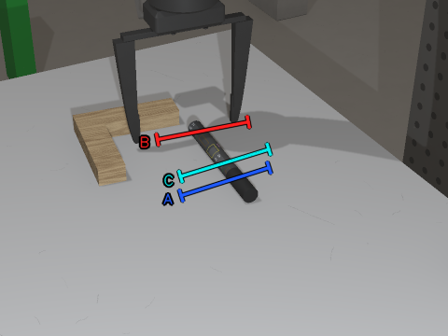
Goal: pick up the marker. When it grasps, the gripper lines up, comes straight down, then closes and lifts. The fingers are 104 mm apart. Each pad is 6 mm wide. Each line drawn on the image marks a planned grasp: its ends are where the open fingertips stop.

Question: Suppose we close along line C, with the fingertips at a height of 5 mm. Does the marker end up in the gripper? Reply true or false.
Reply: true
